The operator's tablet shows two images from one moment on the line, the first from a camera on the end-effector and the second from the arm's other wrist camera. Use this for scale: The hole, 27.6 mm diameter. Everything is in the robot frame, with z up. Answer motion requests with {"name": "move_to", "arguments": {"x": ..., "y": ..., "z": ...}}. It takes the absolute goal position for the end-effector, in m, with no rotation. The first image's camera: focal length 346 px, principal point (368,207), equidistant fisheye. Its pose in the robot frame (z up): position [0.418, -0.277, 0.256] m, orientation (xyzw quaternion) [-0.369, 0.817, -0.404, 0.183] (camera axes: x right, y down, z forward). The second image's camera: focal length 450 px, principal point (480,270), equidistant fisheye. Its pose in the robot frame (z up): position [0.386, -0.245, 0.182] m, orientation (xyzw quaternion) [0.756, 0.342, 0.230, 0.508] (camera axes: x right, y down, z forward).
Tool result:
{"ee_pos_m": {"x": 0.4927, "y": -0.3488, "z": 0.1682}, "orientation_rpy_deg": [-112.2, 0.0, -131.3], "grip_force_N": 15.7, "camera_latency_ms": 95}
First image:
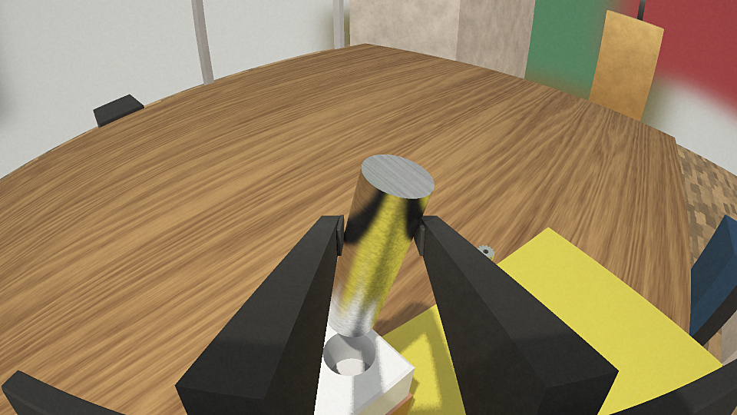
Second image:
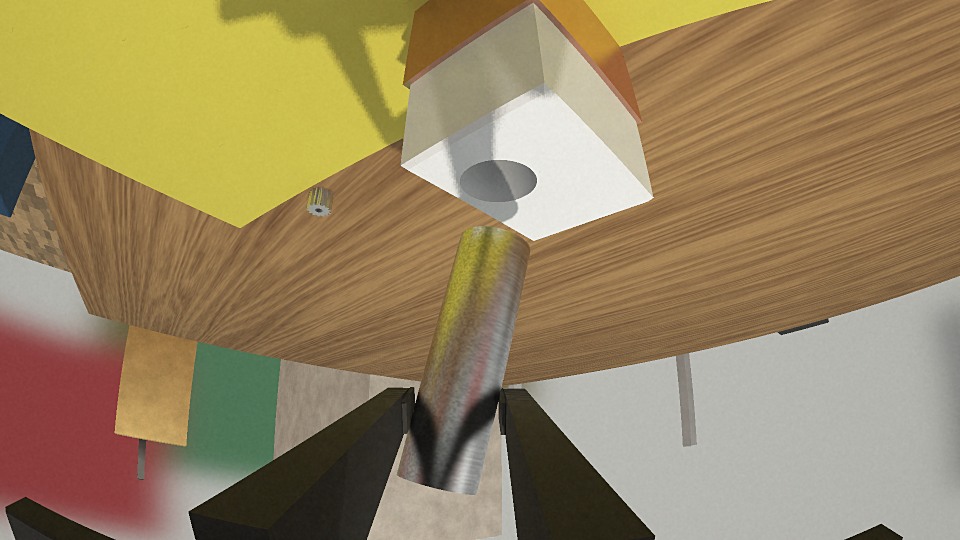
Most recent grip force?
15.7 N

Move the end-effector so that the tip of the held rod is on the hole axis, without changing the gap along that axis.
{"name": "move_to", "arguments": {"x": 0.4851, "y": -0.3407, "z": 0.1682}}

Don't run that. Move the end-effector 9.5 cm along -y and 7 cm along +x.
{"name": "move_to", "arguments": {"x": 0.5627, "y": -0.4438, "z": 0.1682}}
